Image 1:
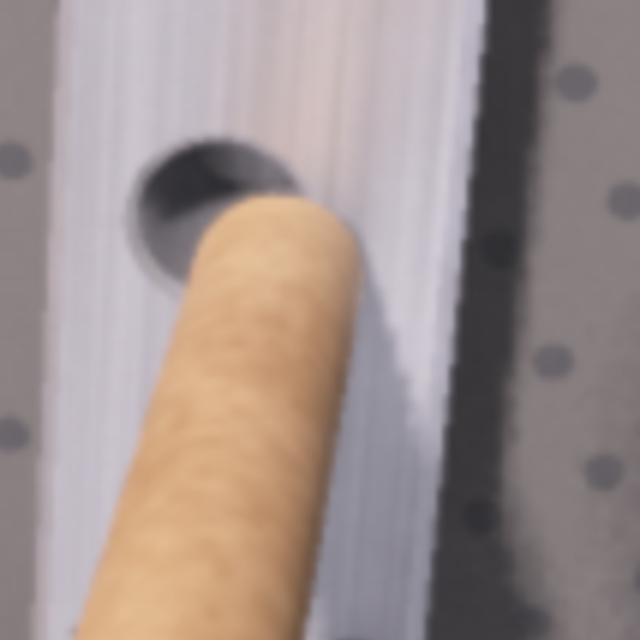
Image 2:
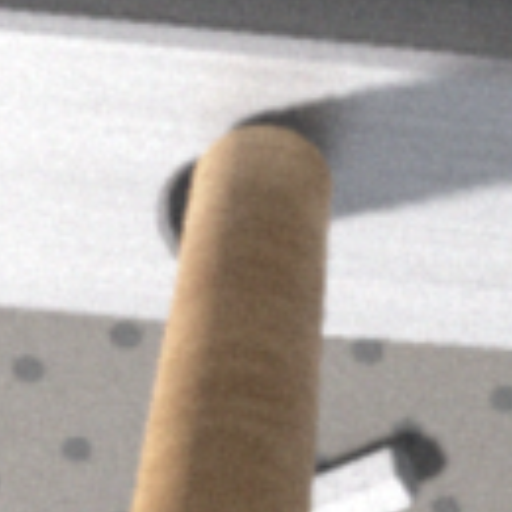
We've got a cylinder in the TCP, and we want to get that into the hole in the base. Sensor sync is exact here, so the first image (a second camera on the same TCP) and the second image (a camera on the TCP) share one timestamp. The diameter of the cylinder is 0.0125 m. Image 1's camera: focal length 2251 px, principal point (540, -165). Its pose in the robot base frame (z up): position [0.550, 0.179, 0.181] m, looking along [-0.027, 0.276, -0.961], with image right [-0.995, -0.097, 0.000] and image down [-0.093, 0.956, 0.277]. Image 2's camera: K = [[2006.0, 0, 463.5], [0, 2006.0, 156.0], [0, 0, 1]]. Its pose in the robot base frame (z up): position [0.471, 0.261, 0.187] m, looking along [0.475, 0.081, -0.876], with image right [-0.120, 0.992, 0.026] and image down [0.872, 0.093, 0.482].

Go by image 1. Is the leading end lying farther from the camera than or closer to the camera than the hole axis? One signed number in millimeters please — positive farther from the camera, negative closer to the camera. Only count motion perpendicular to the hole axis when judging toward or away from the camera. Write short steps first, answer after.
Image 1: leading end at (279, 272), hole at (220, 224)
Image 2: leading end at (263, 186), hole at (234, 217)
Let g be the gap along the axis, d the offset away from image 1's camera, and s the offset to the right in image 1
s ≈ 5.2 mm
In image 1 it looks 2.2 mm out along the axis: 0.45 g + 0.89 d - 0.03 s = 2.2
In image 2 it looks 2.1 mm across the axis (right is positive): 0.99 d + 0.12 s = 2.1
Solving: g = 2.3 mm, d = 1.5 mm
=> 1.5
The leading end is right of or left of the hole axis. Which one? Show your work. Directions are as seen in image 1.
Leading end at (279, 272), hole at (220, 224)
Gap along the axis ≈ 2.2 mm
Pushed straight in, it lands at (283, 259)
Its miss has a component of 69.3 px right
Scale that way ≈ 13.41 px/mm
Offset = 69.3 / 13.41 = 5.2 mm
=> Right
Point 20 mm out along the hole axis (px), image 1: (179, 358)
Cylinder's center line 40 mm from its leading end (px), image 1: (201, 598)
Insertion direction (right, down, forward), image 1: [0.00, -0.28, 0.96]
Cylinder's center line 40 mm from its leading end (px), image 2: (229, 458)
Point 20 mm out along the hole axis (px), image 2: (217, 339)
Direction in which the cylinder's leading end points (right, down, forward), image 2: [-0.03, -0.48, 0.88]
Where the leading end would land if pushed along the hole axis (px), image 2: (264, 174)
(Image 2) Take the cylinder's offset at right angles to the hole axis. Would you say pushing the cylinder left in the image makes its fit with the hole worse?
No
